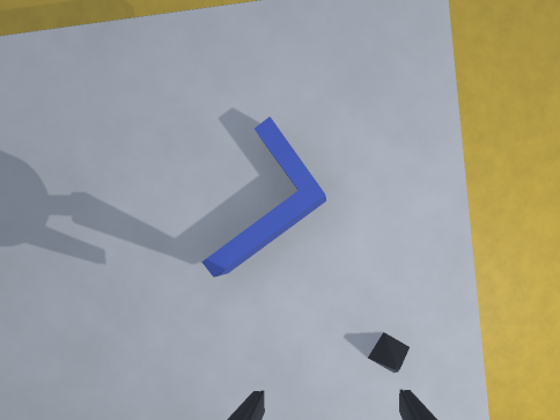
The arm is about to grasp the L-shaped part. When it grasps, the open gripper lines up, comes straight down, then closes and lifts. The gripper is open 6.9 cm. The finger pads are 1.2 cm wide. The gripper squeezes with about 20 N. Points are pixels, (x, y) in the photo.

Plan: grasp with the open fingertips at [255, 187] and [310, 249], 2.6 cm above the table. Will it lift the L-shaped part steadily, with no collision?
Yes
